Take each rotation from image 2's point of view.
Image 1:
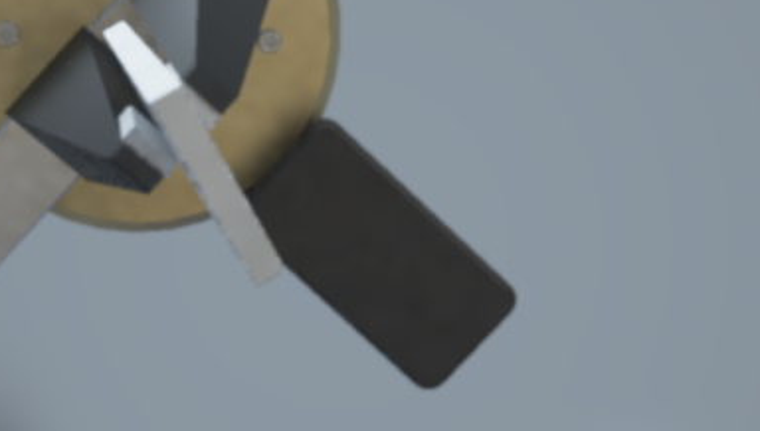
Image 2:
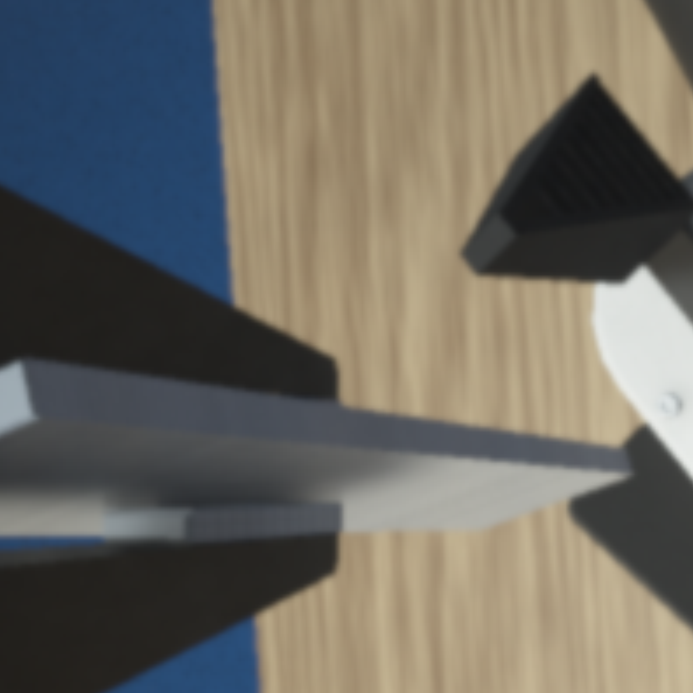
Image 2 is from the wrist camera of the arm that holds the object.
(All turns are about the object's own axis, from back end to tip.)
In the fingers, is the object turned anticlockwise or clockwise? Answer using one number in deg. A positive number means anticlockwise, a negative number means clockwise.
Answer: 19
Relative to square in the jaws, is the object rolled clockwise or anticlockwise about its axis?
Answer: Anticlockwise
